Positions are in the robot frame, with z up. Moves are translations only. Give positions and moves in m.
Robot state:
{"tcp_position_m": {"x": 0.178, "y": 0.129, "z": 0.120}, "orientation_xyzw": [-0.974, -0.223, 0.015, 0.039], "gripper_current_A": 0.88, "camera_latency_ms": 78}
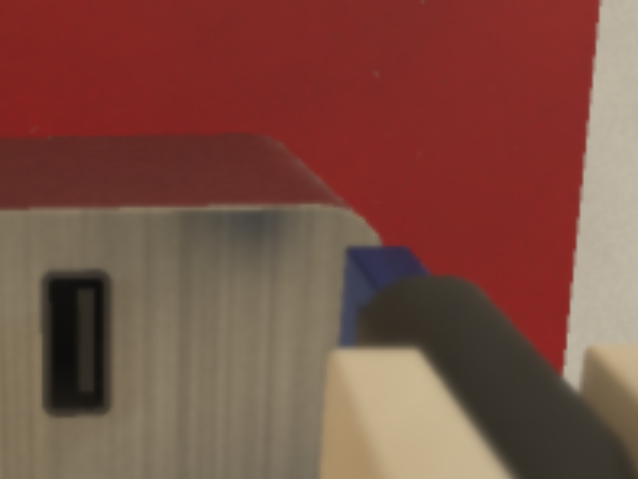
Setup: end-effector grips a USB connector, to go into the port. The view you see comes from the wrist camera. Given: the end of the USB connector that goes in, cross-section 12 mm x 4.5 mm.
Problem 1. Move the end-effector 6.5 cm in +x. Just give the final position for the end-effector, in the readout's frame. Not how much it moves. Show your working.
Now at {"x": 0.178, "y": 0.129, "z": 0.120}
Move by {"x": 0.065, "y": 0.000, "z": 0.000}
x: 0.178 + 0.065 = 0.243
y: 0.129 + 0.000 = 0.129
z: 0.120 + 0.000 = 0.120
Final answer: {"x": 0.243, "y": 0.129, "z": 0.120}
